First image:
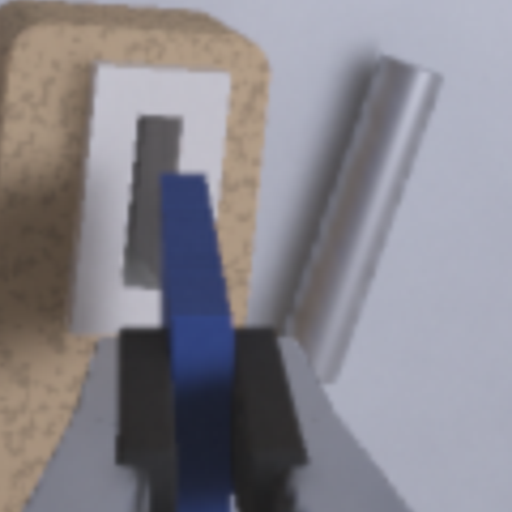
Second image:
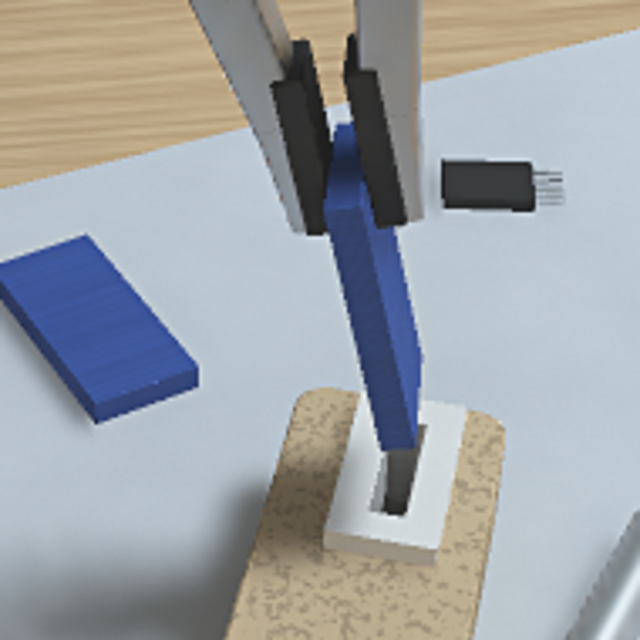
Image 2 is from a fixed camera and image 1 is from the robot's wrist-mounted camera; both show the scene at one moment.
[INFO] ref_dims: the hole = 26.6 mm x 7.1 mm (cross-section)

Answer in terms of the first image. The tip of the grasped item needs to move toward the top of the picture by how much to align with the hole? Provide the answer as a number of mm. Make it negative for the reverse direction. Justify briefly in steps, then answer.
Tip at (183, 263), hole at (151, 202)
Gap along the axis ≈ 19.3 mm
Pushed straight in, it lands at (149, 223)
Its miss has a component of 20.1 px toward the bottom of the picture
Scale that way ≈ 6.49 px/mm
Offset = 20.1 / 6.49 = 3.1 mm
Answer: +3.1
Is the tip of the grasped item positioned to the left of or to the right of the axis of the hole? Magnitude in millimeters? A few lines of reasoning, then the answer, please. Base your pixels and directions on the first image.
Tip at (183, 263), hole at (151, 202)
Gap along the axis ≈ 19.3 mm
Pushed straight in, it lands at (149, 223)
Its miss has a component of 1.9 px to the left
Scale that way ≈ 6.31 px/mm
Offset = 1.9 / 6.31 = 0.3 mm
Answer: 0.3 mm left
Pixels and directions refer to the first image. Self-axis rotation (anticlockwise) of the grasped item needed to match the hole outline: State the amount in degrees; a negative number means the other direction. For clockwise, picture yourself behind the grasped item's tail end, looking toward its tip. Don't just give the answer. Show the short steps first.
Across its tip, its midline runs from (160, 263) to (206, 263)
Matched to the hole, that would run from (160, 261) to (205, 266)
So it's rolled about 6° anticlockwise
Answer: -6
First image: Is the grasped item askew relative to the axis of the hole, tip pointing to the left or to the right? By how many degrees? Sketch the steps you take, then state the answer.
Tip at (183, 263)
50 mm back along its center line: (199, 415)
If it were straight, that would be at (302, 410)
The difference has a component of 99.8 px to the left
At about 8.71 px/mm, that's 99.8 / 8.71 = 11.5 mm
Its tail end leans asin(11.5 / 50) = 13° that way, so its tip points to the right
Answer: 13° right
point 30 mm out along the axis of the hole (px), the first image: (206, 266)
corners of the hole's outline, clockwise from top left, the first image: (138, 115), (182, 117), (165, 290), (120, 288)
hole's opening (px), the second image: (398, 466)
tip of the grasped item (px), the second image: (402, 403)
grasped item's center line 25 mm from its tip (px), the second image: (378, 301)
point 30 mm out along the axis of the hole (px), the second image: (408, 350)
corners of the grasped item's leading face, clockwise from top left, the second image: (388, 360), (422, 357), (415, 449), (380, 451)
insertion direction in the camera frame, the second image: [0.04, 0.77, 0.63]
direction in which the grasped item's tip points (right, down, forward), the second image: [0.26, 0.77, 0.58]
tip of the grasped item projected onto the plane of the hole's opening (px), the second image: (395, 477)
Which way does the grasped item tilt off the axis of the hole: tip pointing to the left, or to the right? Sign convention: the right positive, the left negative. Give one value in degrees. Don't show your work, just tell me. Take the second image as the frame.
+13
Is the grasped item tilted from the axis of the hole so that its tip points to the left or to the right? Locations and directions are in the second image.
right
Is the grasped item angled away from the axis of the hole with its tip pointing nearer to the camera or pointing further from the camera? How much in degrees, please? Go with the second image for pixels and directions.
0°
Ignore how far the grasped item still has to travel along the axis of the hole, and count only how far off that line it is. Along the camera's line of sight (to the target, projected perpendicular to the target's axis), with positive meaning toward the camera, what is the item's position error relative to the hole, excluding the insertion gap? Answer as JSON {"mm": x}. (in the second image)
{"mm": 3.1}
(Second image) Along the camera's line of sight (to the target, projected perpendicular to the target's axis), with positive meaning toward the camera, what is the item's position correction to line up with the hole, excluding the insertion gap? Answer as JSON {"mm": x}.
{"mm": -3.1}
